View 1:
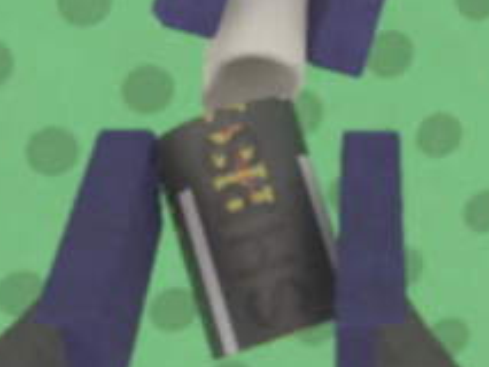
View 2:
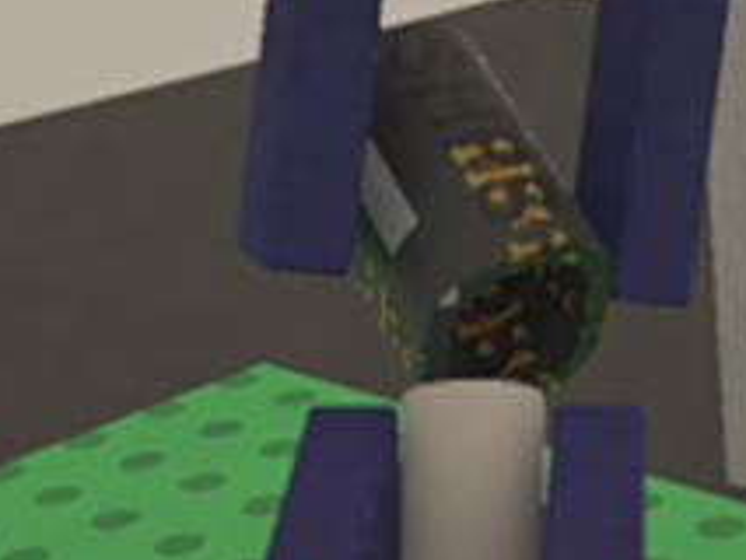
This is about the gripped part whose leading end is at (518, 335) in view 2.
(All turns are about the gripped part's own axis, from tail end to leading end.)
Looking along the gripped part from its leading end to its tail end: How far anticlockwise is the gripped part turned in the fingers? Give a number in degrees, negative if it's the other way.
+14
